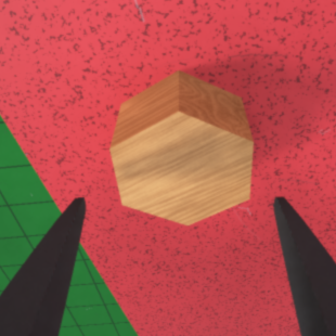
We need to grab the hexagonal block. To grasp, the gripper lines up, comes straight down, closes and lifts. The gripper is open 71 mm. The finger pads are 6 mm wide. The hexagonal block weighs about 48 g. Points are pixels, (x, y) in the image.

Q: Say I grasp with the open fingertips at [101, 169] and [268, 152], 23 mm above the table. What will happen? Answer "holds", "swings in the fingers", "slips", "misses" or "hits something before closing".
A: holds
